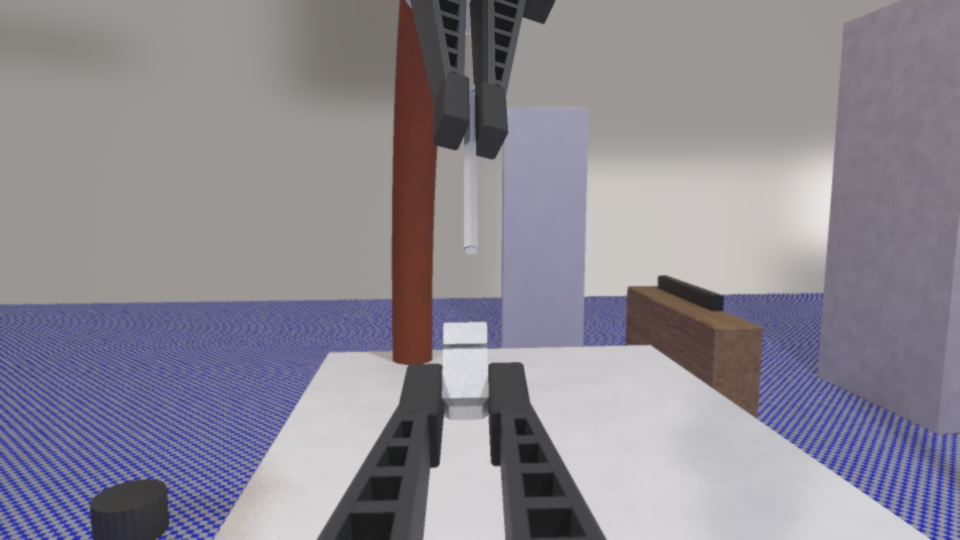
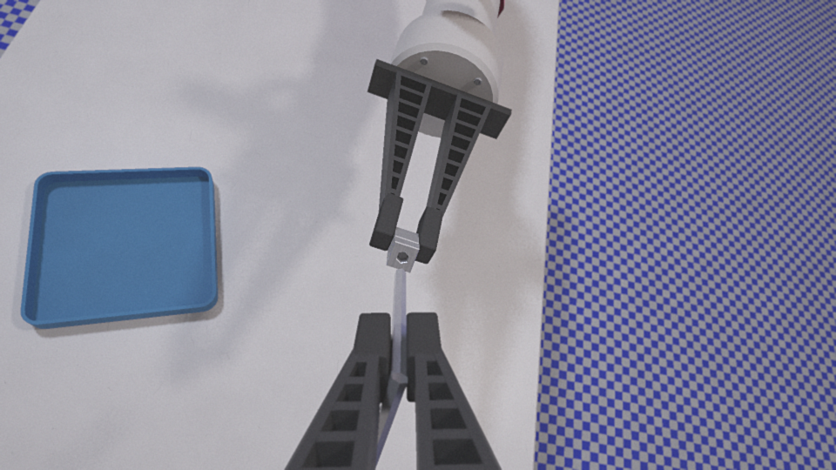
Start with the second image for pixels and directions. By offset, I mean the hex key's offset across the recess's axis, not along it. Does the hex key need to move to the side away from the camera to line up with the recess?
Yes

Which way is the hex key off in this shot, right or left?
It's off to the left.

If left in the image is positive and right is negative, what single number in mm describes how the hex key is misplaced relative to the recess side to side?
+0.8 mm

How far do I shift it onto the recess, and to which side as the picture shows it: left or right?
0.8 mm to the right
